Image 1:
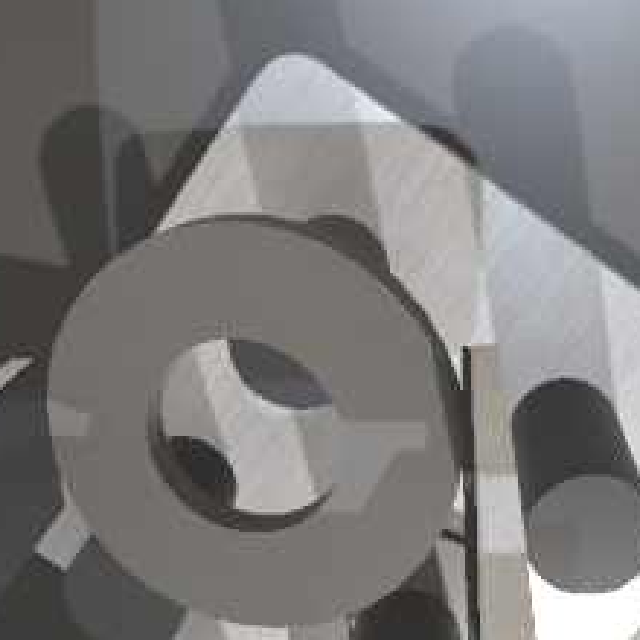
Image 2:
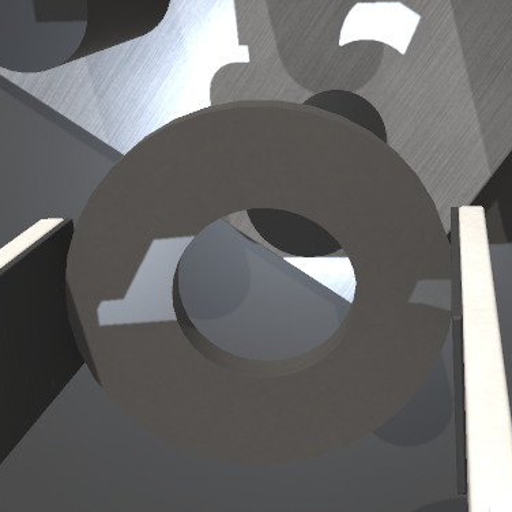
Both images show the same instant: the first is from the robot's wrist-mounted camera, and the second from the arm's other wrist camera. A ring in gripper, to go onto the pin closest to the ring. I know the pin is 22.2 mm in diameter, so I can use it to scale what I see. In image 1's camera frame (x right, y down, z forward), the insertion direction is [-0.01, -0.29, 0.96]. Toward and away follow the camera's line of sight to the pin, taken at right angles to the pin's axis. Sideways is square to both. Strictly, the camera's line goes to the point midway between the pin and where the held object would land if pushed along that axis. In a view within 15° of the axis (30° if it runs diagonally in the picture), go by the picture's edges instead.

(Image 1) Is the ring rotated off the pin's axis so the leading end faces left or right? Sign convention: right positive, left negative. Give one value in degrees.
5.9

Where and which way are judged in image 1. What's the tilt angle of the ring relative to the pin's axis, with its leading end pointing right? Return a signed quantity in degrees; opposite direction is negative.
5.9

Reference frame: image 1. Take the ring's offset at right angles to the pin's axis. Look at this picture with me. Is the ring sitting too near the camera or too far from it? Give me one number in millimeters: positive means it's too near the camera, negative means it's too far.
+0.9 mm

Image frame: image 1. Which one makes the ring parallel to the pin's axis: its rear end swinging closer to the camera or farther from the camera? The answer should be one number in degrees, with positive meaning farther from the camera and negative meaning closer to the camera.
-3.5

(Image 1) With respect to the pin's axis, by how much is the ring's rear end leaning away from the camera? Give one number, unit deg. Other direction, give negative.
3.5

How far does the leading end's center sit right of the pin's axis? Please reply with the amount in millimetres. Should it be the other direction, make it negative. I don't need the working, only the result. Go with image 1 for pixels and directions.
-0.4

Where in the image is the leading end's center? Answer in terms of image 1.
(255, 423)

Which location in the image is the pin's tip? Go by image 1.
(298, 341)

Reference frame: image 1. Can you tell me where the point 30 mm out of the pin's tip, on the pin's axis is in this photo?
(265, 409)

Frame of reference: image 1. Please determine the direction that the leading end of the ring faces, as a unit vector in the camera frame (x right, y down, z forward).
[0.11, -0.29, 0.95]

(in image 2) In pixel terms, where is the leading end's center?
(268, 281)

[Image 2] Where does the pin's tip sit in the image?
(307, 198)

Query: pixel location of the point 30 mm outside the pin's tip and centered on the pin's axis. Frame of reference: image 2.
(277, 255)

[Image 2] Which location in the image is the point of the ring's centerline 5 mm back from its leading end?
(265, 294)

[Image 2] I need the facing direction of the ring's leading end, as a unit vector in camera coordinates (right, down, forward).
[-0.13, -0.28, 0.95]

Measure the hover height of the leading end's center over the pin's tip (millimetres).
37.6

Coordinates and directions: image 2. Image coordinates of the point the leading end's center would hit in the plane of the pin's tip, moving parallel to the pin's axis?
(307, 203)

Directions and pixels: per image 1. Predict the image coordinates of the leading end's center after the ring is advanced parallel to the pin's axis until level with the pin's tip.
(298, 335)
